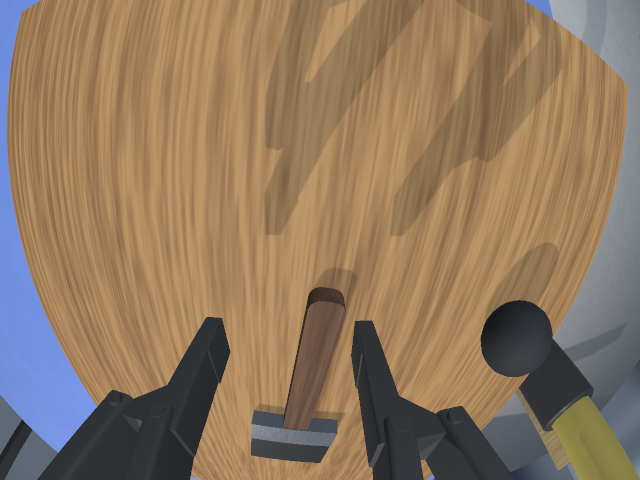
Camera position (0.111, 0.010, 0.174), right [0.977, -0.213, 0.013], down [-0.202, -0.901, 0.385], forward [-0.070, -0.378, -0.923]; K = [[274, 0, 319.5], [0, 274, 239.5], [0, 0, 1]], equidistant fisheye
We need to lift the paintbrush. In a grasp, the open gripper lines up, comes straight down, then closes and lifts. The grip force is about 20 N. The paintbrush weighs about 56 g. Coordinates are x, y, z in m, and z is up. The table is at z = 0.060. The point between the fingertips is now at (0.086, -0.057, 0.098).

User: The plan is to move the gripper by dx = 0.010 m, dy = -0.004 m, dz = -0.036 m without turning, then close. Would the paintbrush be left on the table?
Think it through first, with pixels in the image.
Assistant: Open fingertips: (266, 290) and (365, 290)
Their height above the table: 0.003 m
Way in: clear.
The fingers overlap it by 0.009 m from their tips.
Width at the pads: 0.018 m
Once gripped, the pads press on it head-on.
Weight: about 56 g
Center of mass: (295, 423), 0.119 m horizontally from the middle of where it's gripped
The pads can hold that.
Answer: No
